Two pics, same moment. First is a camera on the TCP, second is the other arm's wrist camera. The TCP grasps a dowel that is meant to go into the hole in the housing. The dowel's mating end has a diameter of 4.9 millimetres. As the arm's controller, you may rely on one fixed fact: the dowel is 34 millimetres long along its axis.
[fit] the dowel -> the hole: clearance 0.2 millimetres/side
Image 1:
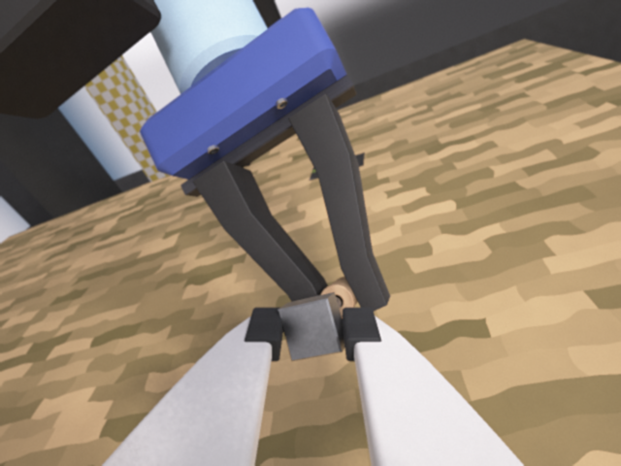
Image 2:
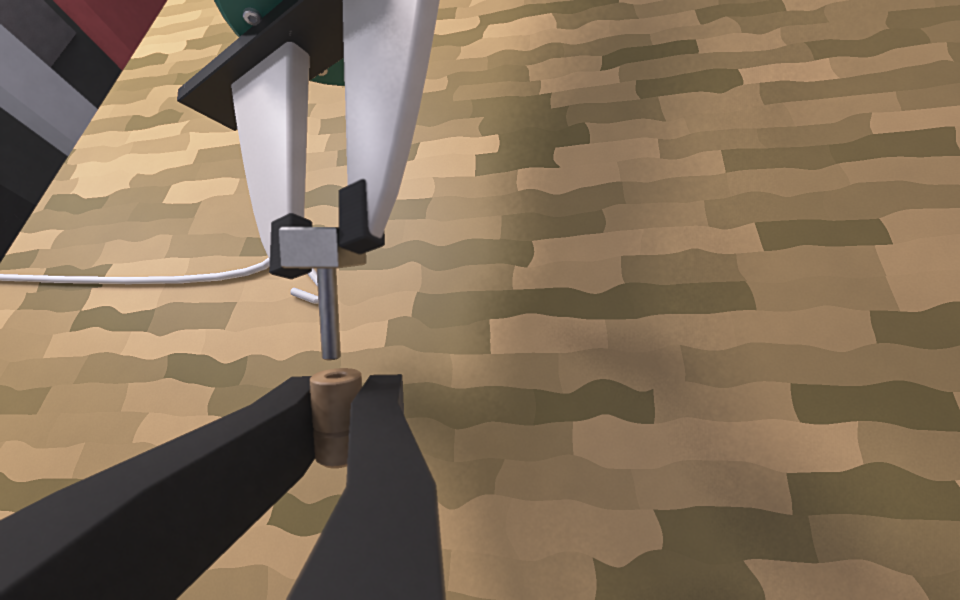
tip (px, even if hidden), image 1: [334, 303]
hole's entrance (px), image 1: [336, 302]
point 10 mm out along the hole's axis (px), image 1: [330, 308]
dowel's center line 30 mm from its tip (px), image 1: [312, 326]
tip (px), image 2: [331, 358]
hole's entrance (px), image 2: [336, 375]
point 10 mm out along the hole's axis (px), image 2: [333, 338]
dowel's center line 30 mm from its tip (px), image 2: [325, 244]
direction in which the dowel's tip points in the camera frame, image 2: [0.01, 0.99, 0.14]
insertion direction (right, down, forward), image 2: [0.01, 0.99, 0.14]
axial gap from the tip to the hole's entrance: 5 mm
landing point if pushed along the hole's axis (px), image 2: [332, 375]
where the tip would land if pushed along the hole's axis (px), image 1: [337, 300]
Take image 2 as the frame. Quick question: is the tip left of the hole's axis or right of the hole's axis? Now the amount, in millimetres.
left, 1 mm
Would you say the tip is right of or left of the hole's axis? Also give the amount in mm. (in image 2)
left, 1 mm
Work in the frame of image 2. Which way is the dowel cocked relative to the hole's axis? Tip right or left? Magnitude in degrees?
0°
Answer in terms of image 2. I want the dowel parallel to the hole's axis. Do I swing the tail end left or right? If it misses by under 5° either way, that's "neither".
neither
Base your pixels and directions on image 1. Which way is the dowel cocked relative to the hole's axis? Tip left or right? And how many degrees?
0°
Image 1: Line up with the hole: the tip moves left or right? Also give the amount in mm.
left, 1 mm
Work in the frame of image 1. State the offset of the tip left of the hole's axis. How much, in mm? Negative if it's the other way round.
-1
